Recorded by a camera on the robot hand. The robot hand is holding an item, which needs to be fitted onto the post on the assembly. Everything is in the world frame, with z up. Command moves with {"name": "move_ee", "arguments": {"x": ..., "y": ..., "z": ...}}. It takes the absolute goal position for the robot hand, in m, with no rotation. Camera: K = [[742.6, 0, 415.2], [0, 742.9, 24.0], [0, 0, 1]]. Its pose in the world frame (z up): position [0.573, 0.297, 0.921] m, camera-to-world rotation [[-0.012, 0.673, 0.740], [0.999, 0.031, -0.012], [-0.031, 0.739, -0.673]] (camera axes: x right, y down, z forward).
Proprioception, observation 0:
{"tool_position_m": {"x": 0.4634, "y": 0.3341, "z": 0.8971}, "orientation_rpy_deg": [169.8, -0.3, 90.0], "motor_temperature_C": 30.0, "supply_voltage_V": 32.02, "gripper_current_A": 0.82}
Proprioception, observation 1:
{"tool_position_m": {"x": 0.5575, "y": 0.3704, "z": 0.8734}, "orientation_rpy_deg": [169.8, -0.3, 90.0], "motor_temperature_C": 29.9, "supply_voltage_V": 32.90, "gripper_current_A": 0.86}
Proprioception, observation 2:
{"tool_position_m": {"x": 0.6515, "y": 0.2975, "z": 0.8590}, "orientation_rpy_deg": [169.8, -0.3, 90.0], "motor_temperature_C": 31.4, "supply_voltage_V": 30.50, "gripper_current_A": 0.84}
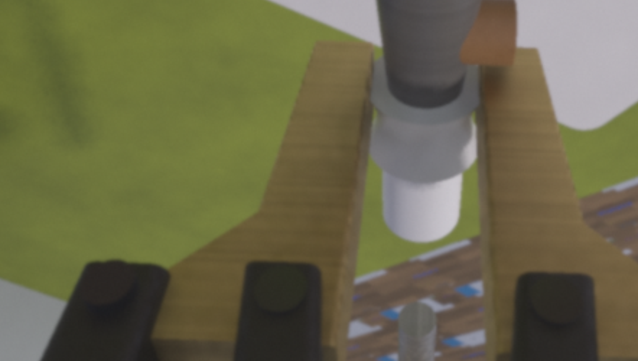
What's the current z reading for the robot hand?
0.8590
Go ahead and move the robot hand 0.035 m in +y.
{"name": "move_ee", "arguments": {"x": 0.6515, "y": 0.3325, "z": 0.8590}}
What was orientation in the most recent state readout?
[169.8, -0.3, 90.0]
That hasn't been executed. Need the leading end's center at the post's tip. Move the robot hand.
{"name": "move_ee", "arguments": {"x": 0.6804, "y": 0.2975, "z": 0.8642}}
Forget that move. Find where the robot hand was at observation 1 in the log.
{"x": 0.5575, "y": 0.3704, "z": 0.8734}
